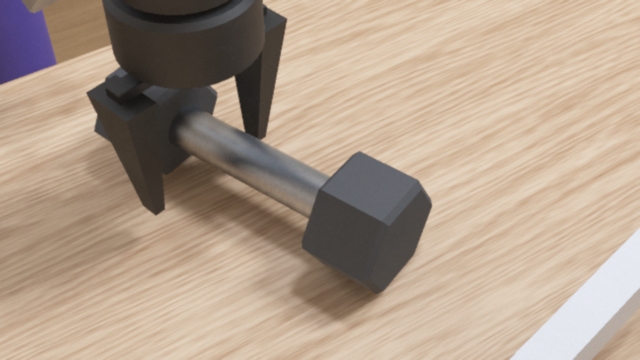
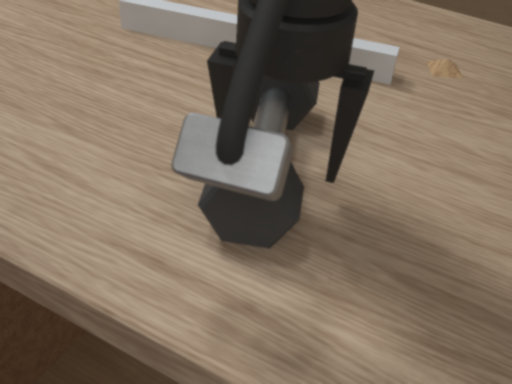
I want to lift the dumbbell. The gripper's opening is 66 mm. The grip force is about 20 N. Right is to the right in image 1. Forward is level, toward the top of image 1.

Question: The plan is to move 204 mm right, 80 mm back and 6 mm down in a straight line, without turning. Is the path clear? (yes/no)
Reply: no
